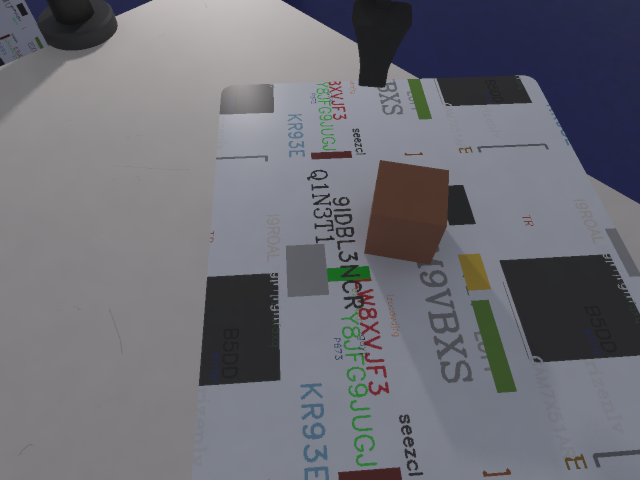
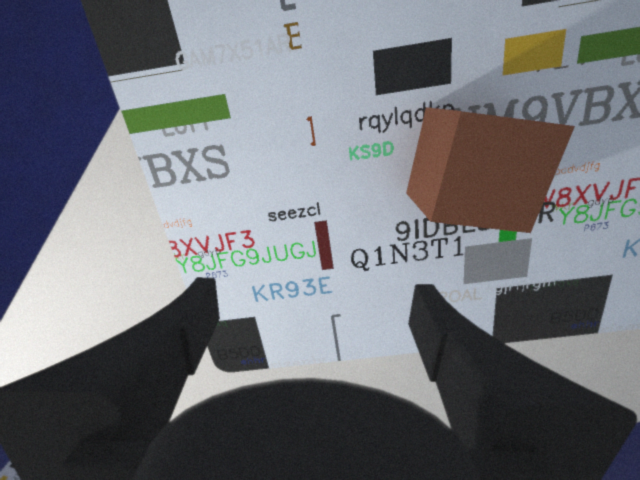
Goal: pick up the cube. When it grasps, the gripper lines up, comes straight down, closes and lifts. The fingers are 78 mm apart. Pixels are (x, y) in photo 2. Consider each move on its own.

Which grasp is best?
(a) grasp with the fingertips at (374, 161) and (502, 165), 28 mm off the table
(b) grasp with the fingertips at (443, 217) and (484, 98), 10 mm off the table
(b)

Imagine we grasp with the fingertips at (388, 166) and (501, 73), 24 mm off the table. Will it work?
No.

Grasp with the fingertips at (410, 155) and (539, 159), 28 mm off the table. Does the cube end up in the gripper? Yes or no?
Yes

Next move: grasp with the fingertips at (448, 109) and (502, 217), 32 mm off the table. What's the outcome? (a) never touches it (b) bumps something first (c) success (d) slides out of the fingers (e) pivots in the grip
b

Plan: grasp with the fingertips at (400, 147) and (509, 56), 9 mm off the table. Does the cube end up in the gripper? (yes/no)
no

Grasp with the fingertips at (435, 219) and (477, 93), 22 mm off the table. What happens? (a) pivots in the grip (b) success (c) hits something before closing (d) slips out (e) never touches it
b
